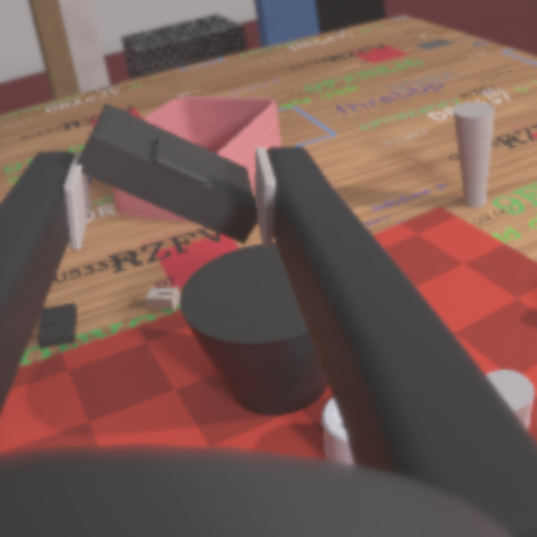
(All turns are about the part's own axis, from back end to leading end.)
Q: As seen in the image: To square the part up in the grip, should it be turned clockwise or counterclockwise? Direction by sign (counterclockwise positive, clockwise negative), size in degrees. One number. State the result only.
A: 28
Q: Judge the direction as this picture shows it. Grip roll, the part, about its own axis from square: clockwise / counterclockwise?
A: Clockwise
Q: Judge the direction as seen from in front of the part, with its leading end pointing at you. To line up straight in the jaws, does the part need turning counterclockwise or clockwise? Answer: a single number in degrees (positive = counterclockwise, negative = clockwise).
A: -28
